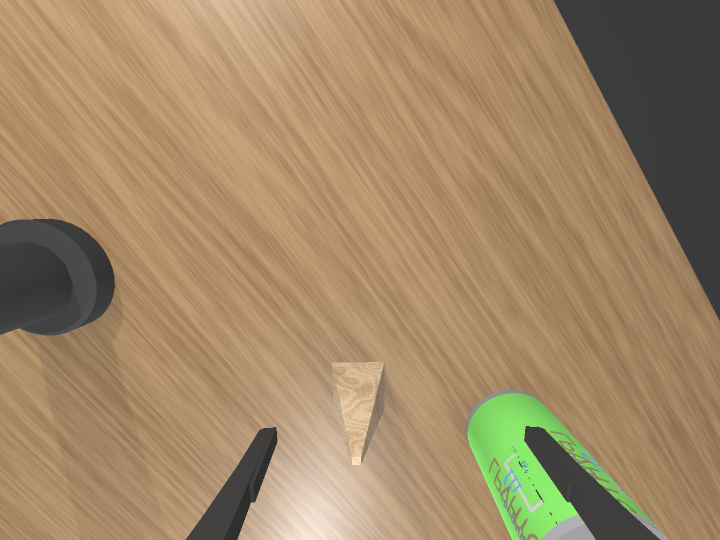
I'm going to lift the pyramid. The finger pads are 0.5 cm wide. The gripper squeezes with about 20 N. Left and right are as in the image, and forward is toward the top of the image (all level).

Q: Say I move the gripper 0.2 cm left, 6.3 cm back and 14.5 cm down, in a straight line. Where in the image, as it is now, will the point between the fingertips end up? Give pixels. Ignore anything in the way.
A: (373, 370)

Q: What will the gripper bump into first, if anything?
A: Nothing
